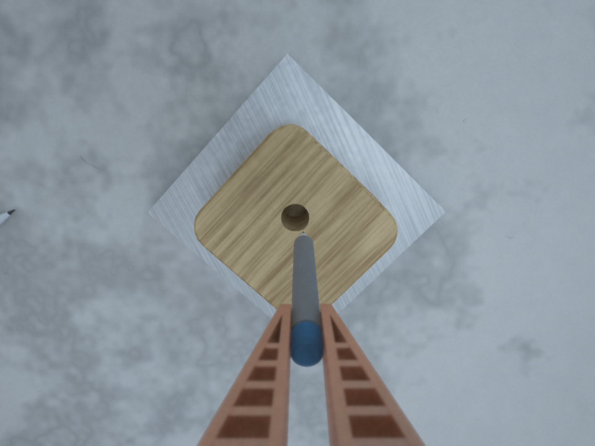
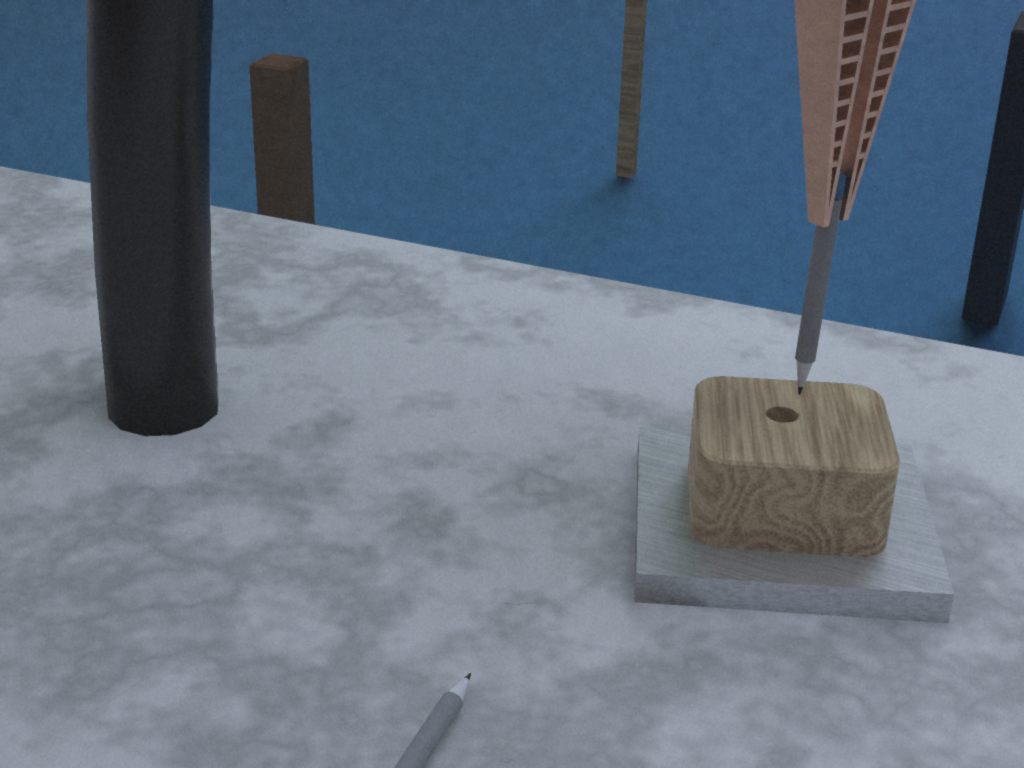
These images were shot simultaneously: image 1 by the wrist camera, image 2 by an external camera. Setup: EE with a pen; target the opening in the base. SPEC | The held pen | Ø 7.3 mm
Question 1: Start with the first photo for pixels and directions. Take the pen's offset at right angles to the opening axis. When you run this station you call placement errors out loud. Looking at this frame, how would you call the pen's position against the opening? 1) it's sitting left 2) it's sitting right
2
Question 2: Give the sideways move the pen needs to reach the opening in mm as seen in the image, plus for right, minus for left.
-3.4 mm
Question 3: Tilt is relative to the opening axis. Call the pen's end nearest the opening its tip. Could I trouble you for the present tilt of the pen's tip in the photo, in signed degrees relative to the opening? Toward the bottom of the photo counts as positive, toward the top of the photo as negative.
-2°
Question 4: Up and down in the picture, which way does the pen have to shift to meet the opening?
Up
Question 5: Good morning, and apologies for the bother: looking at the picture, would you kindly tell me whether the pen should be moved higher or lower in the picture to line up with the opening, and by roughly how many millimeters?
Higher, by 4.0 mm
